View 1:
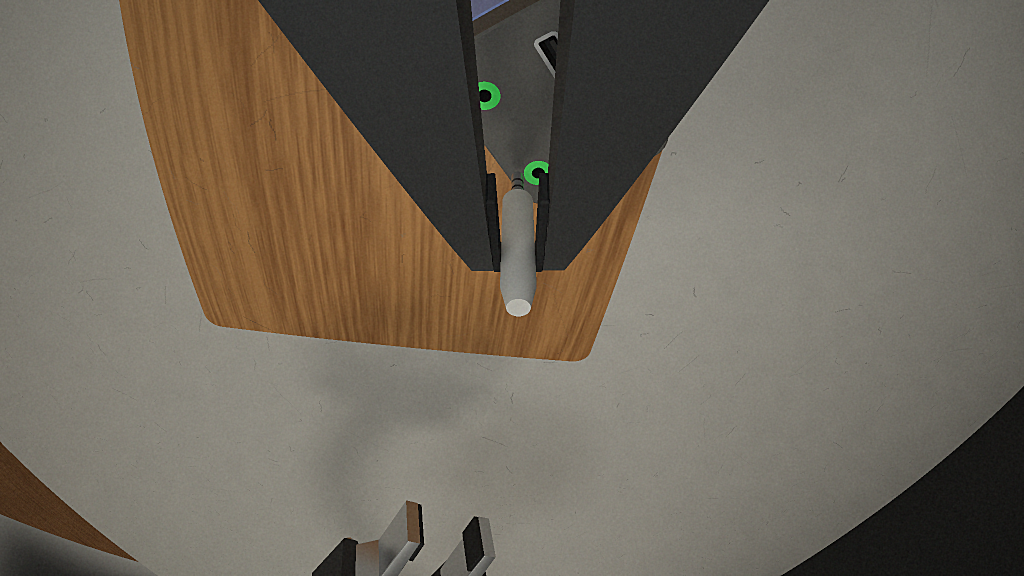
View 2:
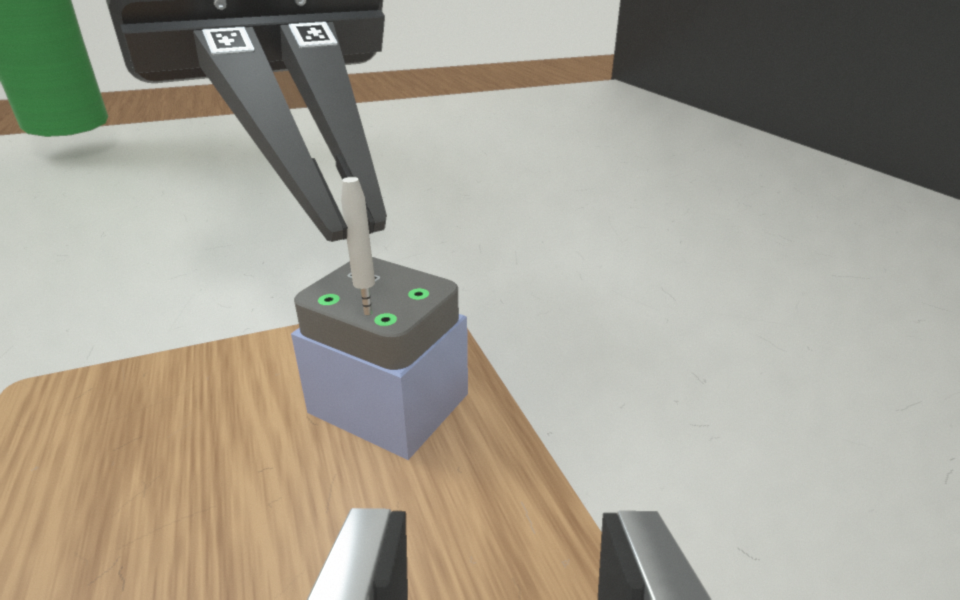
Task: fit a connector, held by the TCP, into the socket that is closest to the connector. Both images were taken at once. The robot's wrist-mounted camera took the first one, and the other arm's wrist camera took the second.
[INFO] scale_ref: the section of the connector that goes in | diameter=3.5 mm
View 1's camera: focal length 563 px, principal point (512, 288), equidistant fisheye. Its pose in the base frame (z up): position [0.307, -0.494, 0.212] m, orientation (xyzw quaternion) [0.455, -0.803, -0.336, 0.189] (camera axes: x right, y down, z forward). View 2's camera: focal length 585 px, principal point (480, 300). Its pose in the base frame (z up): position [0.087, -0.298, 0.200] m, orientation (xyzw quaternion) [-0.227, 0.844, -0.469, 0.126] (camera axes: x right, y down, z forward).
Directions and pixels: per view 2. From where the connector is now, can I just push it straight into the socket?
Not yet. Swing the connector's rear end 2° toward the camera, pivoting on its tip. Move the connector 6.7 mm right. Then guide it straight in.
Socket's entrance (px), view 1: (538, 173)
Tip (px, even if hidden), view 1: (517, 175)
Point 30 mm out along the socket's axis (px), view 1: (542, 235)
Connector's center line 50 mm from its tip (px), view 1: (518, 289)
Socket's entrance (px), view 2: (385, 319)
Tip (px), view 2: (368, 314)
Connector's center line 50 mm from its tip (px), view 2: (352, 195)
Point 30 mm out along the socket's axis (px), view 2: (379, 254)
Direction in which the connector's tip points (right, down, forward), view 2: [0.02, 0.87, 0.50]
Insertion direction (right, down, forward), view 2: [0.00, 0.85, 0.53]
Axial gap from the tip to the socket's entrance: 3.8 mm
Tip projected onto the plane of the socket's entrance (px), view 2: (369, 321)
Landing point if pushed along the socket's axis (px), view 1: (517, 168)
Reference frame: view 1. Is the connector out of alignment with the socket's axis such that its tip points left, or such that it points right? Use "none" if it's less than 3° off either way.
none
